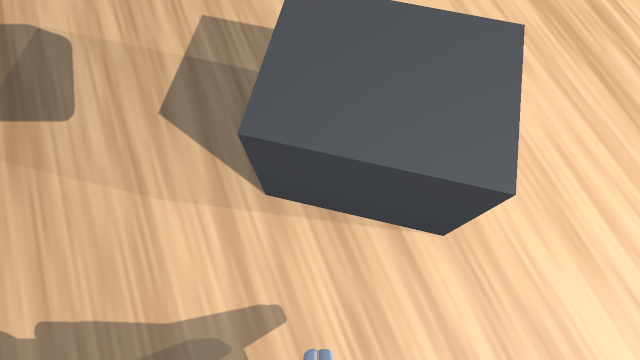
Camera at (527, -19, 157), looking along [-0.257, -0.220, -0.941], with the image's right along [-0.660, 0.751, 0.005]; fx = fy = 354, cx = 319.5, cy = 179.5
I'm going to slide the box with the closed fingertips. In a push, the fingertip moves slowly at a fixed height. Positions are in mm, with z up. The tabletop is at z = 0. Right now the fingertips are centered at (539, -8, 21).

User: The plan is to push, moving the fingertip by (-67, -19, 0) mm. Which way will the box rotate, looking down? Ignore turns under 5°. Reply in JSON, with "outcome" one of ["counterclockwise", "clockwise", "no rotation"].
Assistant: {"outcome": "counterclockwise"}
